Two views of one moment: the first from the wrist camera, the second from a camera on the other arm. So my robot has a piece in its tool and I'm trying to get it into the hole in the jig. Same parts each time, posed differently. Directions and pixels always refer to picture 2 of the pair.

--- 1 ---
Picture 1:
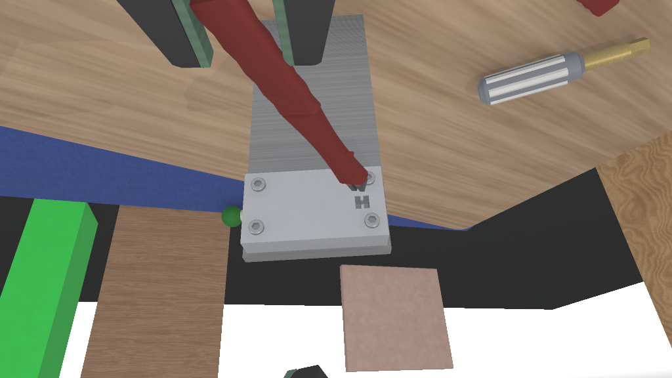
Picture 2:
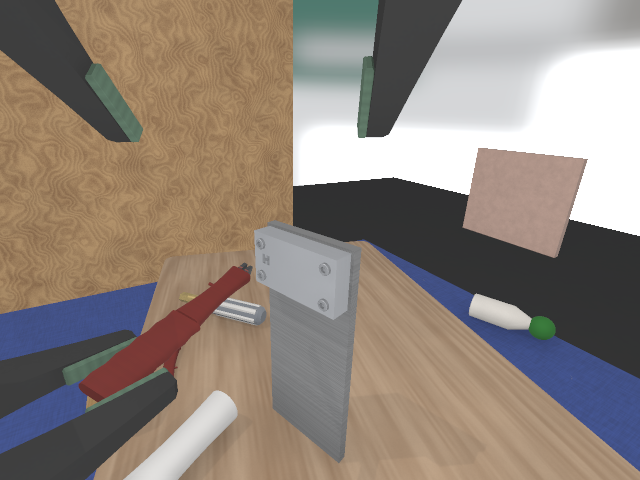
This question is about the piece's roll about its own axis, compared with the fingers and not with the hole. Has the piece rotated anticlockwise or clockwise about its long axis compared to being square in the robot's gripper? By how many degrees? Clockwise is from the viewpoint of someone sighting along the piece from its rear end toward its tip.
17 degrees clockwise

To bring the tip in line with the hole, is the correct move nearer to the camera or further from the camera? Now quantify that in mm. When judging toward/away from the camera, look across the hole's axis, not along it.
1 mm further

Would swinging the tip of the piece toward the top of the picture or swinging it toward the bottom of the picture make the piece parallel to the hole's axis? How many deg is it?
12 degrees down

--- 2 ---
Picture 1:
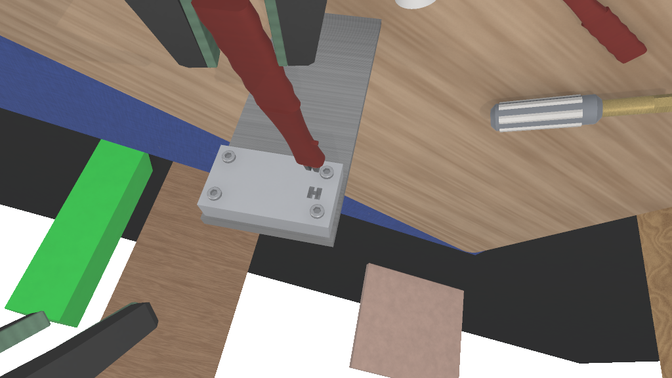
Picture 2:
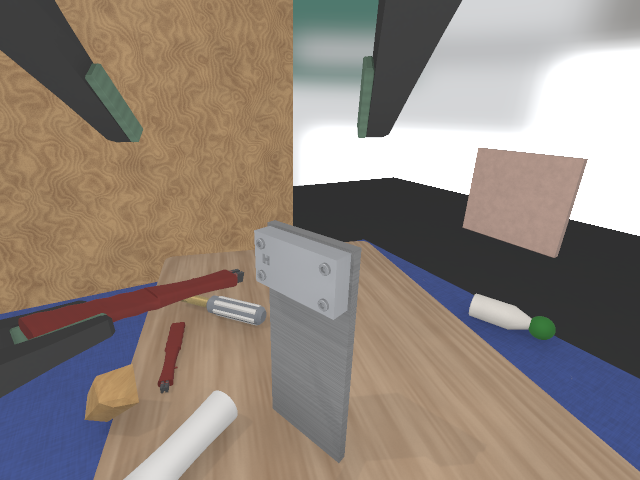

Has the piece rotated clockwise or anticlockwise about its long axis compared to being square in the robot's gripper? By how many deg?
16 degrees clockwise

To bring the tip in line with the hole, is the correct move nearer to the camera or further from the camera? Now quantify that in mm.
2 mm nearer

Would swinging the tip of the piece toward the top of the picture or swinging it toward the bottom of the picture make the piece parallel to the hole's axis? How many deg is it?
6 degrees up

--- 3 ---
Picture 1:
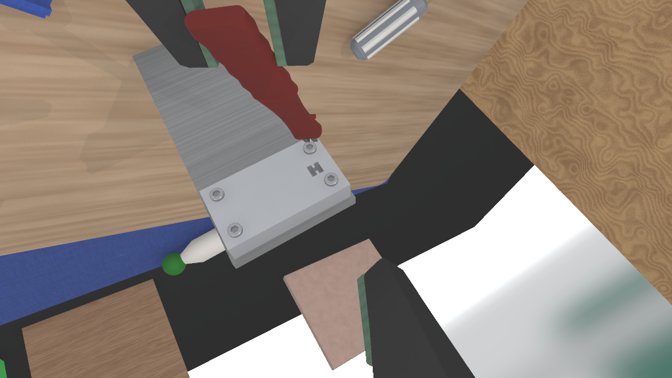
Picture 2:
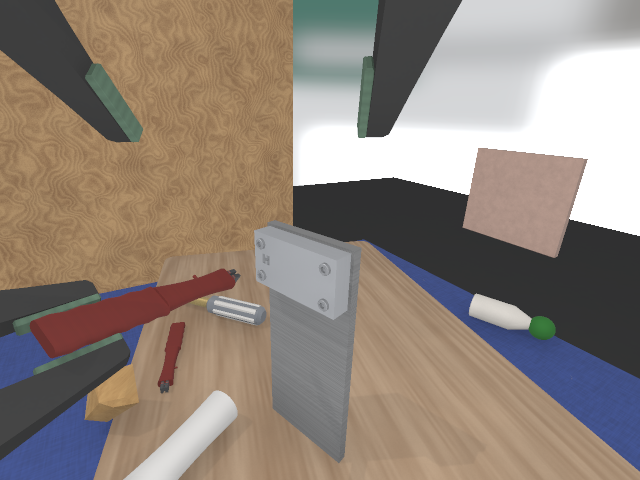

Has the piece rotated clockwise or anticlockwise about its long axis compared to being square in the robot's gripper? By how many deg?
1 degree anticlockwise

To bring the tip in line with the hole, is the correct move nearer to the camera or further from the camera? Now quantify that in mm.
3 mm nearer

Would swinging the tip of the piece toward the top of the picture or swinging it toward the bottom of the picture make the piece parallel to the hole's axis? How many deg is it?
2 degrees up

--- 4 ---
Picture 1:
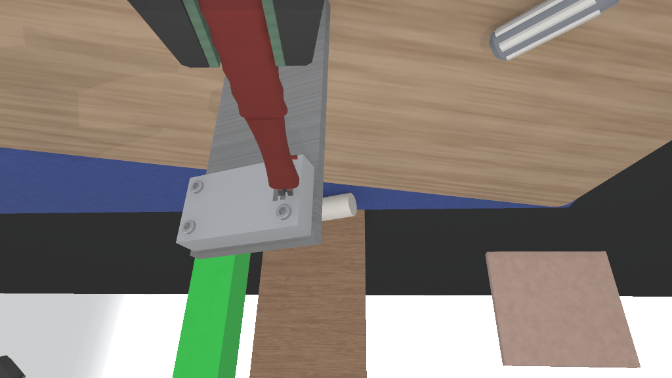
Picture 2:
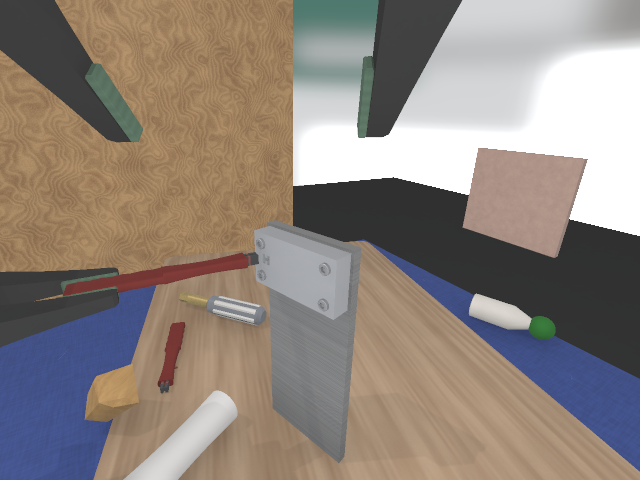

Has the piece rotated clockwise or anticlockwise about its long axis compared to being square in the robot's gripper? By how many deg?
0 degrees

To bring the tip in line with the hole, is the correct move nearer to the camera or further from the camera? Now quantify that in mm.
3 mm nearer

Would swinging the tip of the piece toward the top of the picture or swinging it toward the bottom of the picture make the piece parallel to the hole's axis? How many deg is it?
10 degrees up
